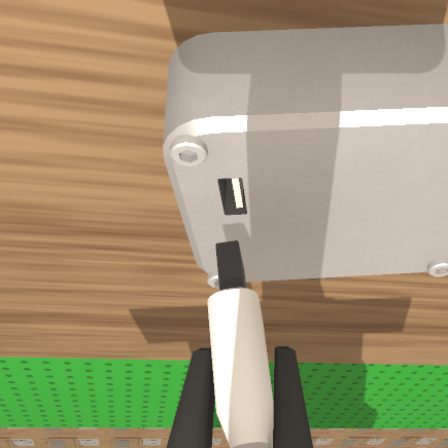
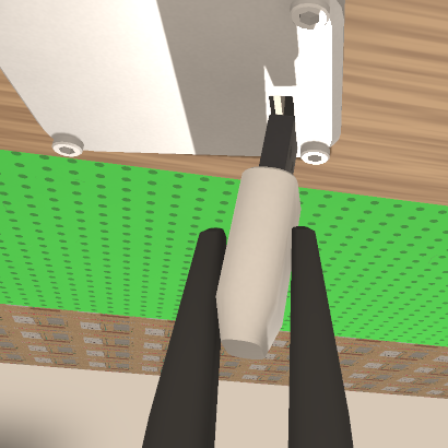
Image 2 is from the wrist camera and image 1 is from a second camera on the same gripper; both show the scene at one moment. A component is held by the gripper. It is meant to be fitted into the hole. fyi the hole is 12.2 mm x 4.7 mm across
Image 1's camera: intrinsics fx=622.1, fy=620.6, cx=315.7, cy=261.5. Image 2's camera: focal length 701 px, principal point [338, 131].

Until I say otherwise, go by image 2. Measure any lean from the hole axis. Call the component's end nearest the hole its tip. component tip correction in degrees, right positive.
-5
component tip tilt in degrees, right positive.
5
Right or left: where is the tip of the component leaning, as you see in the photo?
right
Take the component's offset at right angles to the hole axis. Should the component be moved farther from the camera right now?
Yes
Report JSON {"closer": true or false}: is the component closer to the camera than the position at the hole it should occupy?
{"closer": true}
